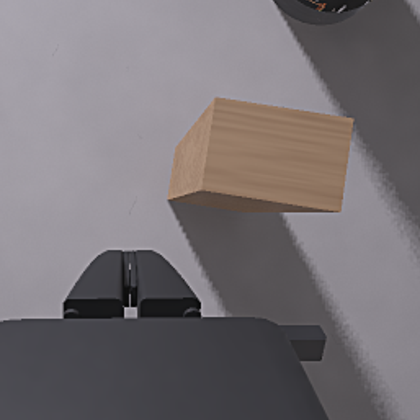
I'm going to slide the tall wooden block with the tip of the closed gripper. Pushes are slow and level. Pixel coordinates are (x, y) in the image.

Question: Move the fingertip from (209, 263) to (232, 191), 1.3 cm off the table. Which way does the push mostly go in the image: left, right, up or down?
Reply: up

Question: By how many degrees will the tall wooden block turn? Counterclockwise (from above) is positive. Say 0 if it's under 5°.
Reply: 16
